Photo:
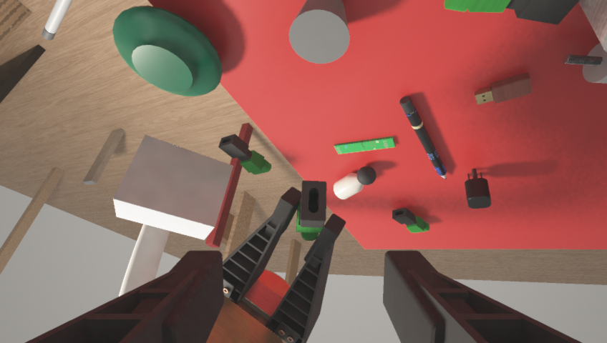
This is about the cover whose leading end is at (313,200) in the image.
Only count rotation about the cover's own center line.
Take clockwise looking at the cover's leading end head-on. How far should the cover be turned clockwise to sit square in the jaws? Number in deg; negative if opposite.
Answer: 31
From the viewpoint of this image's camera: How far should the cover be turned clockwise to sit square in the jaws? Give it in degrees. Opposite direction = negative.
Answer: 31
